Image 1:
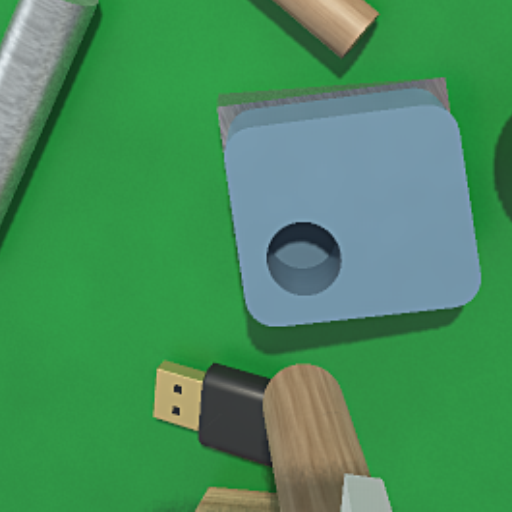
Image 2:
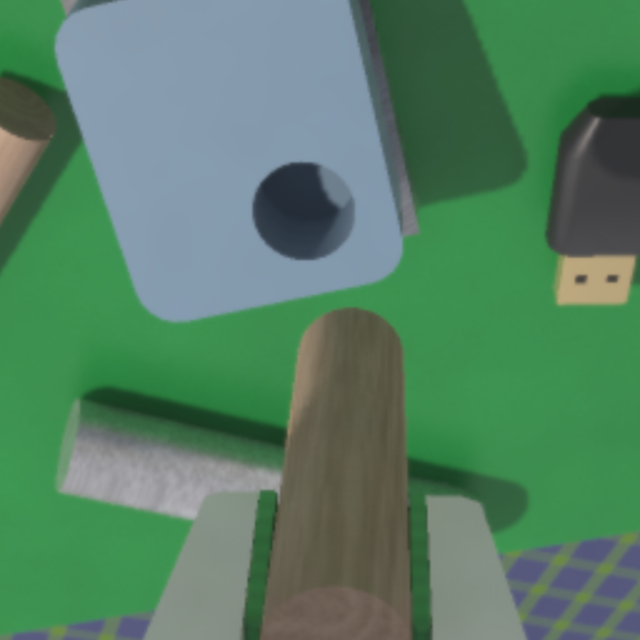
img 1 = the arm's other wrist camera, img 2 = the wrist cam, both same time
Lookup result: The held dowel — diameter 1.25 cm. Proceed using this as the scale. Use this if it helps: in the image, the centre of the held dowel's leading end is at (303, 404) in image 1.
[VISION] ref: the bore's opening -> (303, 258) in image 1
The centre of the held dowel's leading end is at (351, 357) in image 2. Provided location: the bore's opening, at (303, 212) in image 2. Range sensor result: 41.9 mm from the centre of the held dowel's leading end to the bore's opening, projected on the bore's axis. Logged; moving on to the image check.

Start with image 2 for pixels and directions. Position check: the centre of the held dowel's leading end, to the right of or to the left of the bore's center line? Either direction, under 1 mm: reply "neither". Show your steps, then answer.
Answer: Tip at (351, 357), bore at (303, 212)
Gap along the axis ≈ 41.9 mm
Pushed straight in, it lands at (356, 218)
Its miss has a component of 52.8 px to the right
Scale that way ≈ 7.11 px/mm
Offset = 52.8 / 7.11 = 7.4 mm
Answer: right
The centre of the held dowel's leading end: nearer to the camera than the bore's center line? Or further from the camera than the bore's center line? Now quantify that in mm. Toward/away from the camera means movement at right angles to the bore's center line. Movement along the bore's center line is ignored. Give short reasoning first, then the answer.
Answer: Image 2: tip at (351, 357), bore at (303, 212)
Image 1: tip at (303, 404), bore at (303, 258)
Let g be the gap along the axis, d the offset away from image 2's camera, and s the offset to the right in image 2
s ≈ 7.4 mm
In image 2 it looks 15.9 mm out along the axis: 0.38 g + 0.92 d - 0.04 s = 15.9
In image 1 it looks 20.9 mm out along the axis: 0.34 g - 0.24 d + 0.91 s = 20.9
Solving: g = 41.9 mm, d = 0.3 mm
Answer: further, 0.3 mm
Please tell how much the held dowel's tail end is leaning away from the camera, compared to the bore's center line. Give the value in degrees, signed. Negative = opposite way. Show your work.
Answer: If it were straight, the held dowel would be seen about 28° from end-on
It's seen about 22° from end-on
Its tail end leans 28 - 22 = 6° nearer to the camera, so its tip points further from the camera
Answer: -6
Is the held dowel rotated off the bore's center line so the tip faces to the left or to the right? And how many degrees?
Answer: right, 1°
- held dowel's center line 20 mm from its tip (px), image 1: (323, 481)
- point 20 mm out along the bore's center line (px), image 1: (307, 299)
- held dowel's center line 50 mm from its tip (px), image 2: (339, 570)
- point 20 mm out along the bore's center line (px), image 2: (297, 271)
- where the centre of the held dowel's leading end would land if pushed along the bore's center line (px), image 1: (295, 295)
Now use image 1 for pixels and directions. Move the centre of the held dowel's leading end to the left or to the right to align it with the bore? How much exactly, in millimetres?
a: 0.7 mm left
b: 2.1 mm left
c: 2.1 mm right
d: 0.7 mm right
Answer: c
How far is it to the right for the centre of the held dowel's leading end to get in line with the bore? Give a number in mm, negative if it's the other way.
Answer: +2.1
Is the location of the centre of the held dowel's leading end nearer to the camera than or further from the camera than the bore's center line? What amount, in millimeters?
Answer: further, 7.1 mm
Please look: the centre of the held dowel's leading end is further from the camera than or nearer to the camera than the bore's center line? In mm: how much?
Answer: further, 7.1 mm
